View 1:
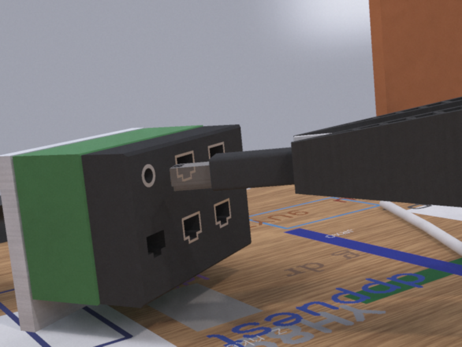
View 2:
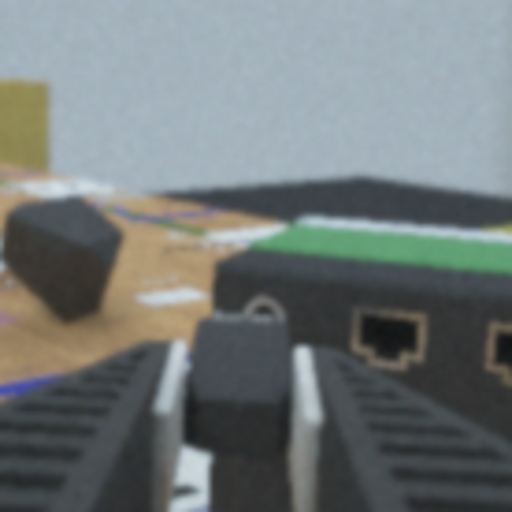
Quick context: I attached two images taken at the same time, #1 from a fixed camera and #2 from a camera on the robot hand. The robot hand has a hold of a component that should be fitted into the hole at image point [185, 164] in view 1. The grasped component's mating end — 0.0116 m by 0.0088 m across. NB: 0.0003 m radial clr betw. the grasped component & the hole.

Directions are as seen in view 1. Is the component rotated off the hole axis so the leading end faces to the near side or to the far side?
Near side
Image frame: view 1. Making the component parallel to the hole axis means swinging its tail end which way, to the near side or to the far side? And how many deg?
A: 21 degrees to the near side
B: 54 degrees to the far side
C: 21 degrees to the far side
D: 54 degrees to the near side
A
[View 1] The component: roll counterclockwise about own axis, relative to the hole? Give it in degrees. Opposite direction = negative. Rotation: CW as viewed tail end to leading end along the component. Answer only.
-1
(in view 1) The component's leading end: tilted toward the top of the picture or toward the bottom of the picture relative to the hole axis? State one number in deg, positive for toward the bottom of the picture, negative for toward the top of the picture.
4
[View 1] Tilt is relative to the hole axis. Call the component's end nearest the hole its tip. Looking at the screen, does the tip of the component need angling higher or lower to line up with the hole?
Higher
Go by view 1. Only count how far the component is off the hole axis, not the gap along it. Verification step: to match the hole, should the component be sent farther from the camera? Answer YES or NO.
YES
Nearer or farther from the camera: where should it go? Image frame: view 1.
farther
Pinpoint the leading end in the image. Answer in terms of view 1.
(173, 175)
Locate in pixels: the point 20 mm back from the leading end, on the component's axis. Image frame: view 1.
(226, 170)
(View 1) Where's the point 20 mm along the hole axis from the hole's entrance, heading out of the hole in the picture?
(228, 163)
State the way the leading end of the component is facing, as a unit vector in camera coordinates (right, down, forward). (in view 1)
[-0.99, 0.08, 0.13]
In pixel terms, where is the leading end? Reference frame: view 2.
(241, 329)
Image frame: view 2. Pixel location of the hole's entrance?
(388, 333)
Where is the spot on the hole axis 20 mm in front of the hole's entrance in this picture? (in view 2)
(360, 359)
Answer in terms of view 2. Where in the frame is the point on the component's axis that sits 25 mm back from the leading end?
(240, 366)
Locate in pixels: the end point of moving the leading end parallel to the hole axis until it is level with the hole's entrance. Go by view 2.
(262, 317)
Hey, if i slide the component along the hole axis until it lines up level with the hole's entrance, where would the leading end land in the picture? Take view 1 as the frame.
(147, 175)
